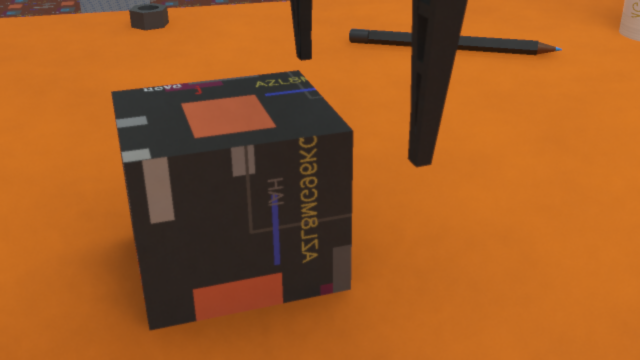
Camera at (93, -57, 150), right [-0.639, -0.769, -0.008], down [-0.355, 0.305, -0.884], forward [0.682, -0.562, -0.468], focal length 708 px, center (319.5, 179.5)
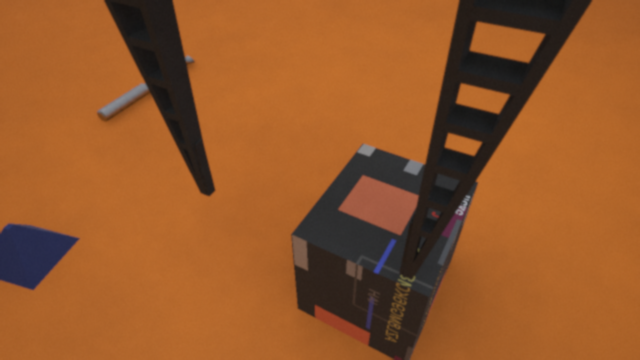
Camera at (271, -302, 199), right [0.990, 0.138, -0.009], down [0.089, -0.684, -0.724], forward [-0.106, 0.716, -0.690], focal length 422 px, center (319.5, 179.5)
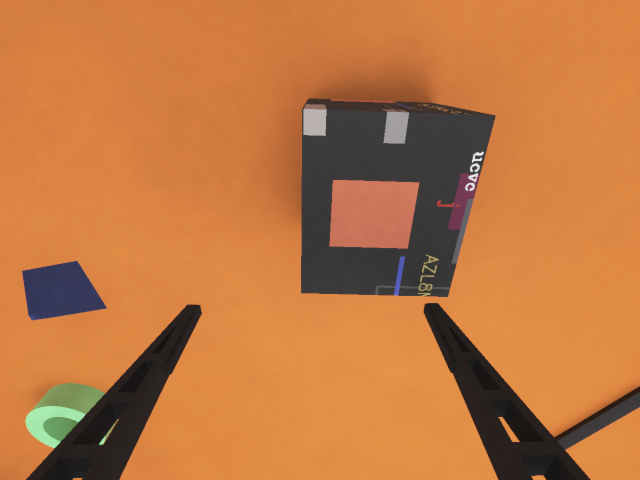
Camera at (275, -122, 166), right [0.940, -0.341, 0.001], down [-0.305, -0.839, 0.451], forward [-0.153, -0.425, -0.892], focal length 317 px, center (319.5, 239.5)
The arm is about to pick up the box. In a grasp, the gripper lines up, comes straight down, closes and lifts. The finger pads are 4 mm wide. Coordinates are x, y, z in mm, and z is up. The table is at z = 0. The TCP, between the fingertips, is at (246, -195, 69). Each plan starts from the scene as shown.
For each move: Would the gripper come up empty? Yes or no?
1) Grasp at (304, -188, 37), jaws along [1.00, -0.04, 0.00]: Yes
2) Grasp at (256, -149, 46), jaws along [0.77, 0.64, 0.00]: Yes
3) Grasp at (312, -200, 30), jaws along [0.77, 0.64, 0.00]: Yes
